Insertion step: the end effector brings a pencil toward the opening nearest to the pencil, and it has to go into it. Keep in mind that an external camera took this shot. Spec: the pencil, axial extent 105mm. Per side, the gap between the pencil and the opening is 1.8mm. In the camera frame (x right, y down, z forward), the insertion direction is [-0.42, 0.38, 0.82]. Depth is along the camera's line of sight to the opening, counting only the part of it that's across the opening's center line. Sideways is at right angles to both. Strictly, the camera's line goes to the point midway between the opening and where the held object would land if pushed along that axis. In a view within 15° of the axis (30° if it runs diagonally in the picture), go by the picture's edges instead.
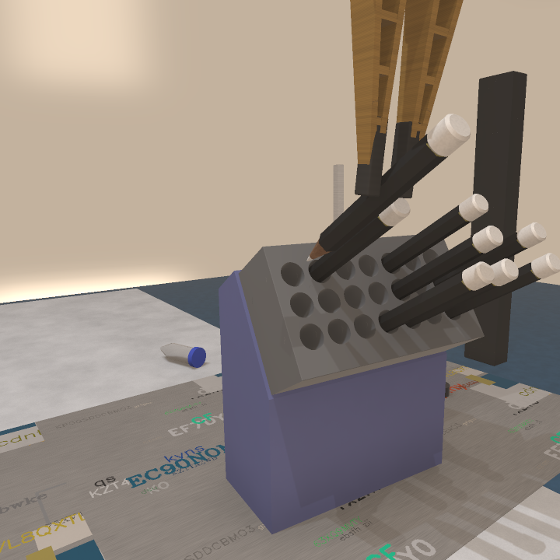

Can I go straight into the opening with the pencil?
Yes. It's lined up and straight, so guide it straight in.
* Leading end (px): [307, 260]
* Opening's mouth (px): [292, 274]
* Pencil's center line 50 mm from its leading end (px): [363, 210]
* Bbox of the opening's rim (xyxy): [280, 262, 304, 286]
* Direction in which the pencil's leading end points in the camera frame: [-0.42, 0.38, 0.82]
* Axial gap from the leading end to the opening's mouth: 17.6 mm
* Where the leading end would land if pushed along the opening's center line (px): [292, 274]
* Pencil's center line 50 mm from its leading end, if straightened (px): [363, 210]
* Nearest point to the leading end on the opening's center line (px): [308, 260]
